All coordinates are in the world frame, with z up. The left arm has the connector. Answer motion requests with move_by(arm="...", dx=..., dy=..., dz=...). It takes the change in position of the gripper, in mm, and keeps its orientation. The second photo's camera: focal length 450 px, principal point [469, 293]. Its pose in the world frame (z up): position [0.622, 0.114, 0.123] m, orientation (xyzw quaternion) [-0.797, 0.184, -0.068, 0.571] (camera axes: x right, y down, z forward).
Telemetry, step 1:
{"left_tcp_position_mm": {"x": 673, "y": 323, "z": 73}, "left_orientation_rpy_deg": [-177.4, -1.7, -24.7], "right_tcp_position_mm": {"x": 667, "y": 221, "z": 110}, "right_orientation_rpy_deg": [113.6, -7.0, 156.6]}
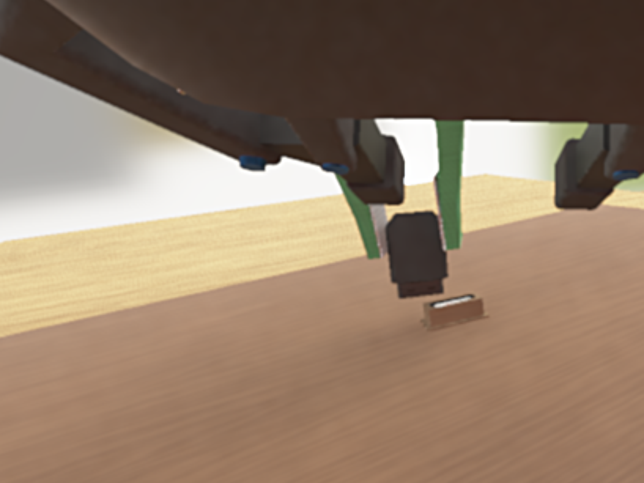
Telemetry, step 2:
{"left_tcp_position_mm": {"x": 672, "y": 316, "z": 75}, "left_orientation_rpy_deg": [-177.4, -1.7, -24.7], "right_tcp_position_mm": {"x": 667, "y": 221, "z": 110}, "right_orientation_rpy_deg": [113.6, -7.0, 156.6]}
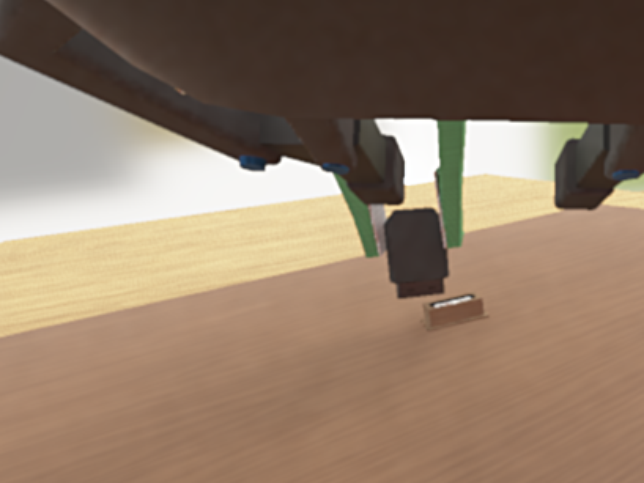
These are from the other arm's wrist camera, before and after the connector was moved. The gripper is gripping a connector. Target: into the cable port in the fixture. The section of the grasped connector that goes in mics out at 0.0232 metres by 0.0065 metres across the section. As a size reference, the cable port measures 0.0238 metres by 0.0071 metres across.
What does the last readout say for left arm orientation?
[-177.4, -1.7, -24.7]
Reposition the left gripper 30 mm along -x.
move_by(arm="left", dx=-30, dy=0, dz=0)
